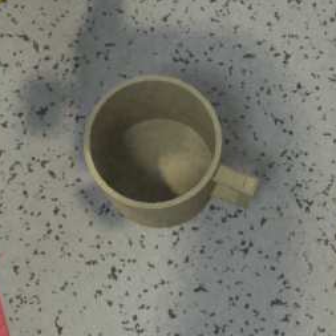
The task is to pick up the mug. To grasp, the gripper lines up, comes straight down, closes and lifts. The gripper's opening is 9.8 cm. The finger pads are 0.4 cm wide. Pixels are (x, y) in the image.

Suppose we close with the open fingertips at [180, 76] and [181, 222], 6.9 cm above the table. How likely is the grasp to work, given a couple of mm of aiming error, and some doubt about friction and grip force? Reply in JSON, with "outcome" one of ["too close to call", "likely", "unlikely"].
{"outcome": "likely"}
